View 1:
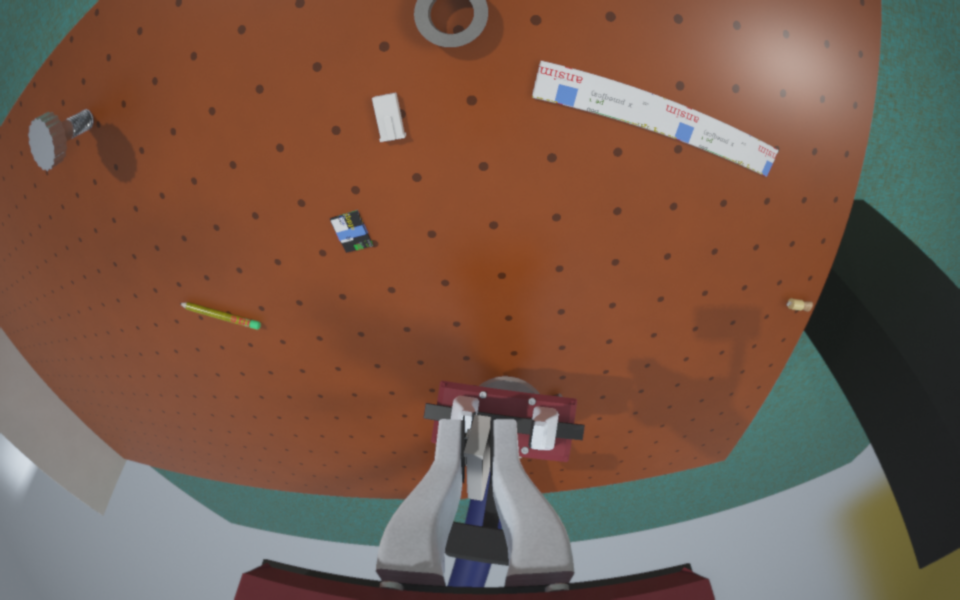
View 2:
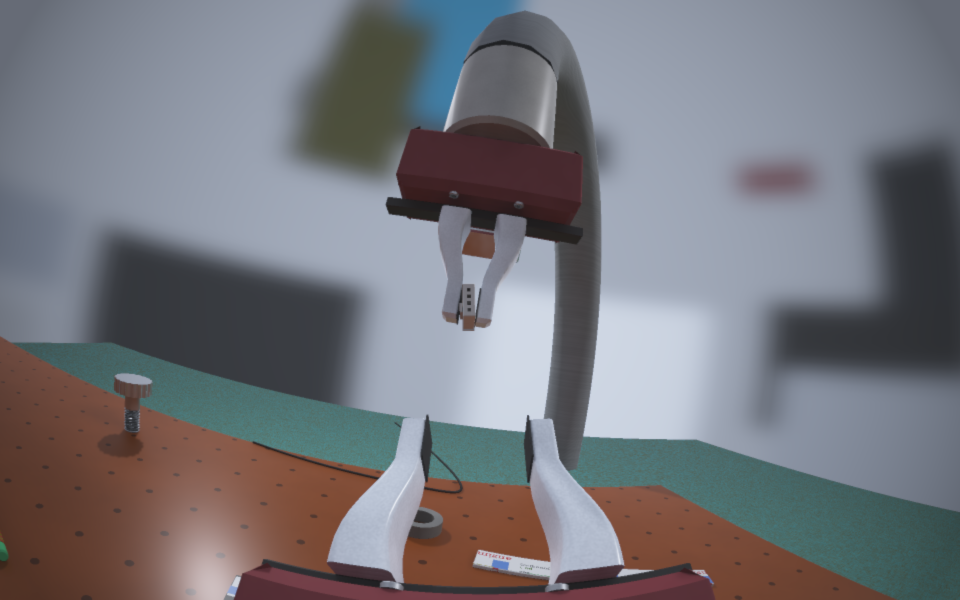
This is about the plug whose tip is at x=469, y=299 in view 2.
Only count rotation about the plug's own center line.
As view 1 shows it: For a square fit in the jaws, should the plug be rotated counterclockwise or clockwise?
counterclockwise
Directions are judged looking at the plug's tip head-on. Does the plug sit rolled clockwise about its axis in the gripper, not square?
no
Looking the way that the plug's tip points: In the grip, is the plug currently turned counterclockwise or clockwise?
clockwise
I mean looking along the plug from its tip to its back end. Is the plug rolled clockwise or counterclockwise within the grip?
counterclockwise
